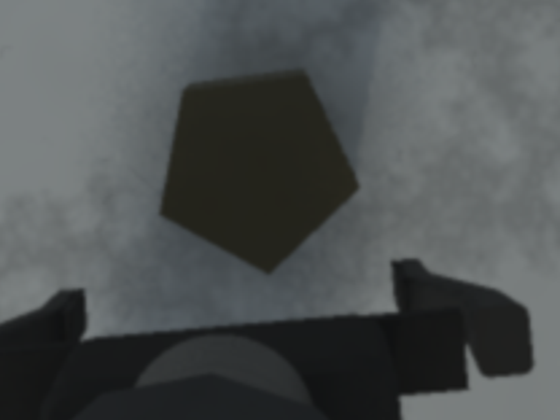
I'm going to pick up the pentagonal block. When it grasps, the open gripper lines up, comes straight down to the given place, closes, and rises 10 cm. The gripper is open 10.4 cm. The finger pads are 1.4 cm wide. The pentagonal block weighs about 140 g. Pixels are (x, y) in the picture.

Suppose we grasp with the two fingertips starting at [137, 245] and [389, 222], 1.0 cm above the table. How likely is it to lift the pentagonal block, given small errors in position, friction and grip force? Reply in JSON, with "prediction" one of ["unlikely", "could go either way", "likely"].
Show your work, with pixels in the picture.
Way in: clear.
The fingers overlap it by 2.7 cm from their tips.
They meet a corner or a slope.
That's too steep for friction to hold.
Answer: {"prediction": "unlikely"}
